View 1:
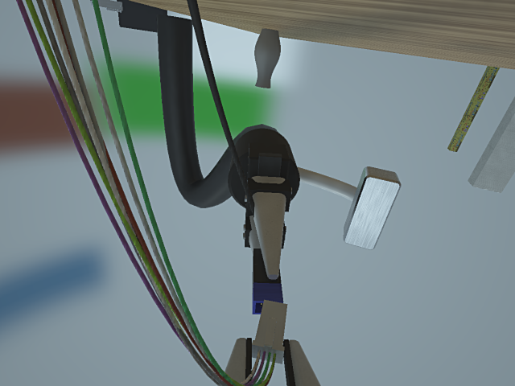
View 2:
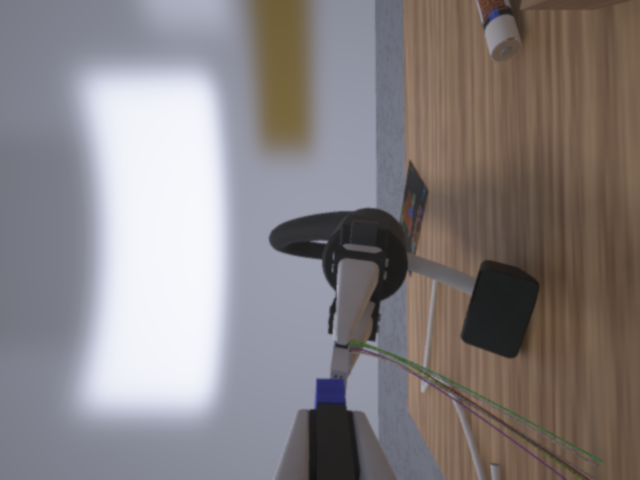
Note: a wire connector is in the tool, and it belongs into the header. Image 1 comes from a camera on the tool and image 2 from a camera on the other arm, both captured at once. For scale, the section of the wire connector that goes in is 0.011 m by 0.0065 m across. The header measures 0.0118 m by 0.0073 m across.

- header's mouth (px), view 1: [267, 308]
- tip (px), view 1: [275, 306]
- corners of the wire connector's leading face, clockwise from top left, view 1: [264, 299], [287, 303], [286, 314], [263, 309]
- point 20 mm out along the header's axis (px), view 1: [269, 349]
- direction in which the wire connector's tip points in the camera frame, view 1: [0.18, -0.35, 0.92]
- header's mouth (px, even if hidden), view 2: [328, 394]
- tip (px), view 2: [337, 384]
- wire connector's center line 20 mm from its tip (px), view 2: [340, 359]
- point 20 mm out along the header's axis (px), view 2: [326, 359]
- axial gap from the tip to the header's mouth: 0.002 m
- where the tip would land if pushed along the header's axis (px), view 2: [338, 387]
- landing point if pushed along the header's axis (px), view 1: [275, 303]

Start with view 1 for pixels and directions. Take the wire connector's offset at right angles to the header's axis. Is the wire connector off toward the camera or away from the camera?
toward the camera

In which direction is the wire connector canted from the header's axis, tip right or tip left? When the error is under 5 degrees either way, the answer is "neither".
right

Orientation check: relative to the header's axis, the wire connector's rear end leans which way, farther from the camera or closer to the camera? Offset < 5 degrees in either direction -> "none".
closer

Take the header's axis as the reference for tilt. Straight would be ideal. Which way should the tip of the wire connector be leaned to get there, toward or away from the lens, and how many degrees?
Toward the lens, 9°

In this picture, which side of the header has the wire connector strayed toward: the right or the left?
It has strayed toward the right.

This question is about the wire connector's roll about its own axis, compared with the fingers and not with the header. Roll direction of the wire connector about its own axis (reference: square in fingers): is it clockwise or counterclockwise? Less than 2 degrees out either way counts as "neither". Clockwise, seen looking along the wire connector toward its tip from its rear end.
neither
